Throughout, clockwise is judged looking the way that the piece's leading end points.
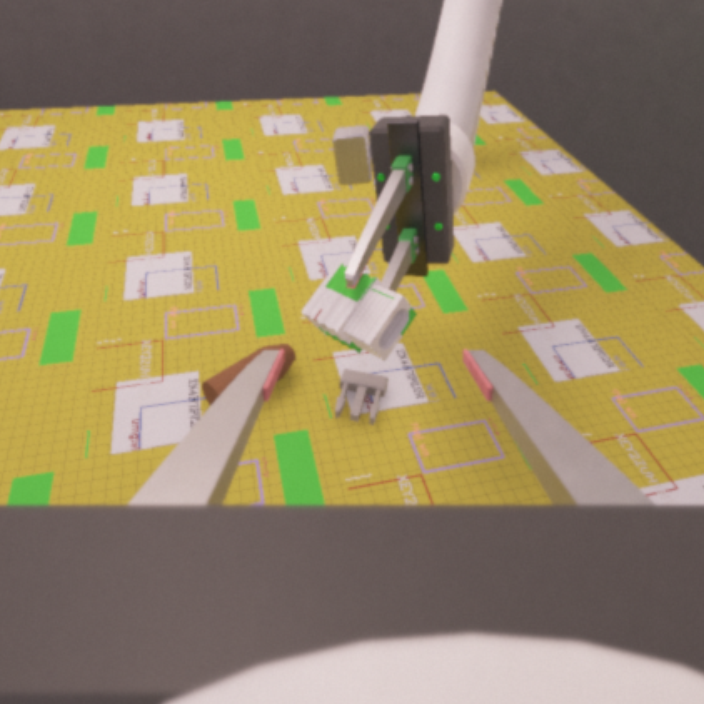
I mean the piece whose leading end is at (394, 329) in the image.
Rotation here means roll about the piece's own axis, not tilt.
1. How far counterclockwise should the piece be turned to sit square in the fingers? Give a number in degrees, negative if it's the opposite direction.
29
